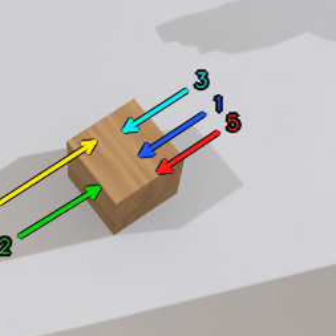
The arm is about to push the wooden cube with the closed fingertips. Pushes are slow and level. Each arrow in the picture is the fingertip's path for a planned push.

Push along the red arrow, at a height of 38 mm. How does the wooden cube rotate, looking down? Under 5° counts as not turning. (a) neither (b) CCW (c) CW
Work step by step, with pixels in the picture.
The push goes from (217, 132) to (159, 171).
In the picture, it goes mostly left.
The center of mass is at (123, 168). Projected to the push's height, it's at (124, 156).
The push's line passes below the center of mass.
Pushing left, below the center of mass, turns it clockwise.
Answer: c
